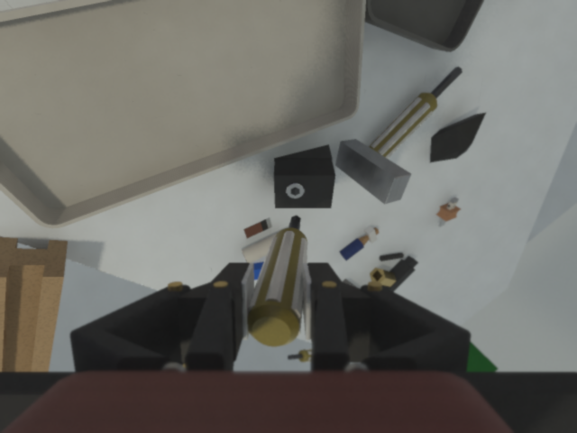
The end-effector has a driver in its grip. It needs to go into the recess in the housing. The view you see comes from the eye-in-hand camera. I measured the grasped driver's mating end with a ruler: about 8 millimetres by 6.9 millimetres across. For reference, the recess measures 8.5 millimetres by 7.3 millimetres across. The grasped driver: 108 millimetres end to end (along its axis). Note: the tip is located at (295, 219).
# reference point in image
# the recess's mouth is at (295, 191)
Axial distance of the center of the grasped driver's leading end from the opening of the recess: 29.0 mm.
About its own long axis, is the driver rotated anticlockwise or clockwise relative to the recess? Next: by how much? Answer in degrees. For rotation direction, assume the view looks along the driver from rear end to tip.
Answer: Unclear from this view: somewhere between 14° clockwise and 15° anticlockwise. A closer look or another angle would help.

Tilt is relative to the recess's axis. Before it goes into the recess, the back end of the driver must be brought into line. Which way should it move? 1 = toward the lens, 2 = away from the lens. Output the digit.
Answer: 2

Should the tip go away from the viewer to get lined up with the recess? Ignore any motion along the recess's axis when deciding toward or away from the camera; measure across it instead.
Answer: no

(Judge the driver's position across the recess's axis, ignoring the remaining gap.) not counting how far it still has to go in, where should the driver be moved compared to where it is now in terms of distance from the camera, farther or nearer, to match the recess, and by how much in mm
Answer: nearer, 4.5 mm
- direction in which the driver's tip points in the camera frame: [0.11, -0.40, 0.91]
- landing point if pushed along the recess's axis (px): (295, 196)
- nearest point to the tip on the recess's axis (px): (296, 214)
